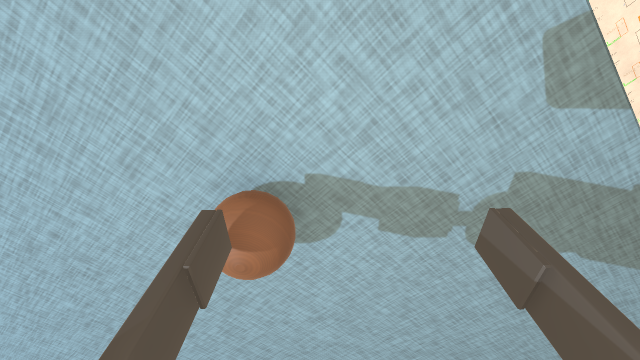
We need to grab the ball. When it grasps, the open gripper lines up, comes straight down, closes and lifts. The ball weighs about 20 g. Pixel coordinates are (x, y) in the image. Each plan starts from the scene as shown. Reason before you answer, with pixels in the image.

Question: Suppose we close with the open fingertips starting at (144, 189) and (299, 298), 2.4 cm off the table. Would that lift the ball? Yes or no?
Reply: Way in: clear.
The fingers overlap it by 1.6 cm from their tips.
Width at the pads: 3.8 cm
Once gripped, the pads press on it about 15° from head-on.
Weight: about 20 g
Center of mass: (252, 233), 1.1 cm horizontally from the middle of where it's gripped
The pads can hold that.
Answer: Yes

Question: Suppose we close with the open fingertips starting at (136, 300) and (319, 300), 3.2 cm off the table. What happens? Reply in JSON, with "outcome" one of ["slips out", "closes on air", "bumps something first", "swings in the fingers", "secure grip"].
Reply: Way in: clear.
Between the pads: nothing. They close 0.7 cm to the side of it.
Answer: {"outcome": "closes on air"}

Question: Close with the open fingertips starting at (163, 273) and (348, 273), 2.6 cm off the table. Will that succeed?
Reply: Way in: clear.
The fingers overlap it by 1.1 cm from their tips.
They meet a corner or a slope.
That's too steep for friction to hold.
Answer: No.

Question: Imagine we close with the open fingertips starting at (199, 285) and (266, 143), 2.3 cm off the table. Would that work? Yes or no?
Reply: Way in: clear.
The fingers overlap it by 1.7 cm from their tips.
Width at the pads: 3.8 cm
Once gripped, the pads press on it about 15° from head-on.
Weight: about 20 g
Center of mass: (252, 233), 1.1 cm horizontally from the middle of where it's gripped
The pads can hold that.
Answer: Yes

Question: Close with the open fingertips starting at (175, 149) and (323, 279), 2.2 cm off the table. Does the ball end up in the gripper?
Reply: Way in: clear.
The fingers overlap it by 1.8 cm from their tips.
Width at the pads: 3.9 cm
Once gripped, the pads press on it about 10° from head-on.
Weight: about 20 g
Center of mass: (252, 233), 0.9 cm horizontally from the middle of where it's gripped
The pads can hold that.
Answer: Yes.
